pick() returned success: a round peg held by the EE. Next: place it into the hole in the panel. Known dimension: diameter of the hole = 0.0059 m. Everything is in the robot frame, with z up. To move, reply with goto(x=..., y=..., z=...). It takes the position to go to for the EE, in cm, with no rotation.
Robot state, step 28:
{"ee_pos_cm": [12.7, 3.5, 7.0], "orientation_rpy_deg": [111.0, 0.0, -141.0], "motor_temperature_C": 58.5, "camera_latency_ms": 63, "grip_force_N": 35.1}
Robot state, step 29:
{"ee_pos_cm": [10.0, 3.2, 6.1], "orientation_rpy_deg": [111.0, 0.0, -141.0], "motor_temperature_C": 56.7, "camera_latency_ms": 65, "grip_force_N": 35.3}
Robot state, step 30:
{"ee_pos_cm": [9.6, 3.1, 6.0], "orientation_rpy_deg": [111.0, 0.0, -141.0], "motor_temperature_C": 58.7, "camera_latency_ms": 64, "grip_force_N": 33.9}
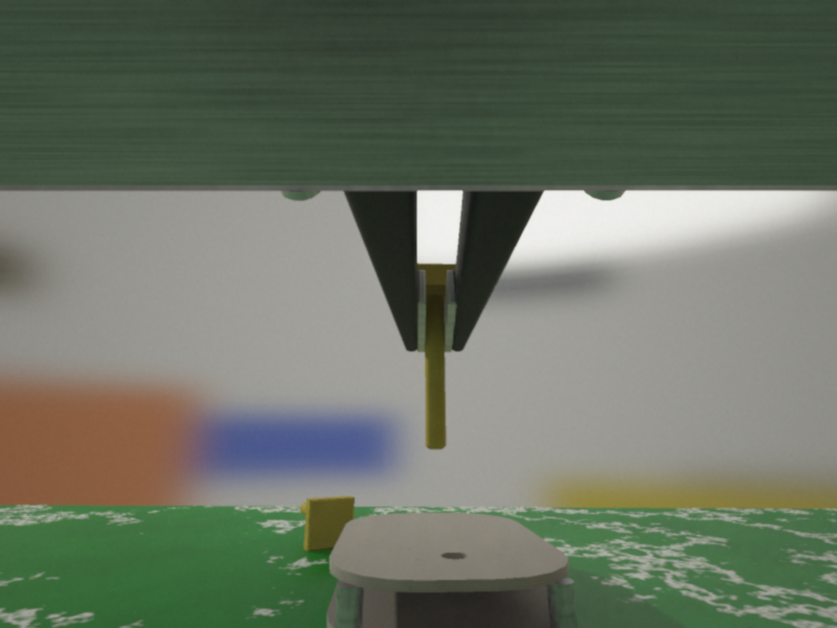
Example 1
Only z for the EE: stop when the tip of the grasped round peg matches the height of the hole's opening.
goto(x=9.6, y=3.1, z=3.8)
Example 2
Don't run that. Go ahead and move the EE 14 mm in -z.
goto(x=9.6, y=3.1, z=4.6)
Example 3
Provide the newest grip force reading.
33.9 N
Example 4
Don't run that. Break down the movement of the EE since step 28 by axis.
[-3.1, -0.4, -1.0]
